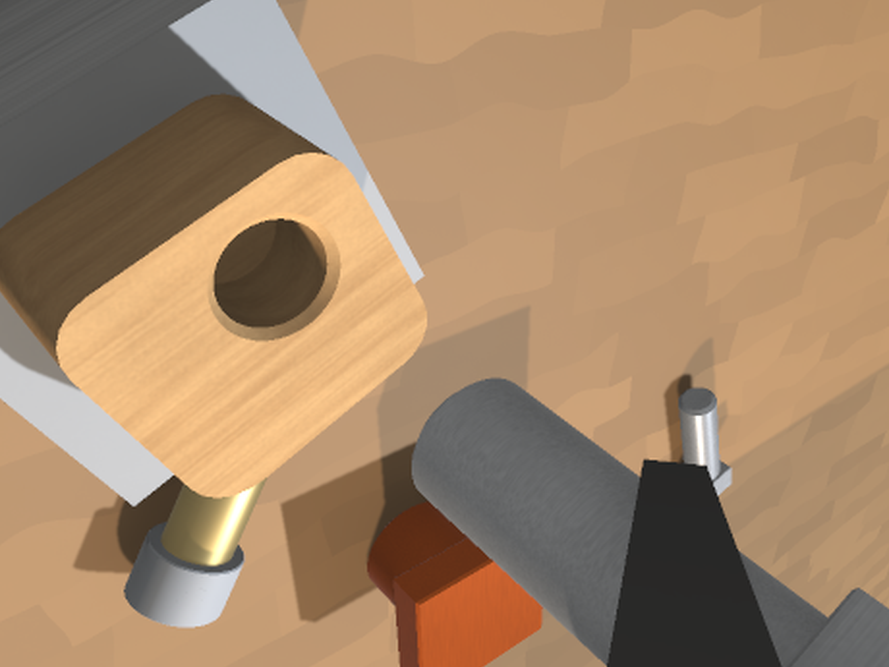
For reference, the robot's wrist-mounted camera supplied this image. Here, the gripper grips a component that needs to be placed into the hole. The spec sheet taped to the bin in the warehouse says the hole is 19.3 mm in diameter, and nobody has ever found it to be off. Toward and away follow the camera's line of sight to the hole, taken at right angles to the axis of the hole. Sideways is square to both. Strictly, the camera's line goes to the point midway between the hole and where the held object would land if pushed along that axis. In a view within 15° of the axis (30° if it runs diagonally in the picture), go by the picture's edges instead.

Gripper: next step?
It's lined up and straight, so slide it straight in.
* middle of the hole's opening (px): (277, 278)
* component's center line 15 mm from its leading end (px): (536, 494)
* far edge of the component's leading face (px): (489, 455)
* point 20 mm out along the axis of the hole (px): (343, 333)
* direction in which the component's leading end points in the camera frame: [-0.70, -0.47, 0.53]
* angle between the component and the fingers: 46°
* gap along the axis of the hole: 50 mm
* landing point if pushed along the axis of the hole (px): (278, 278)
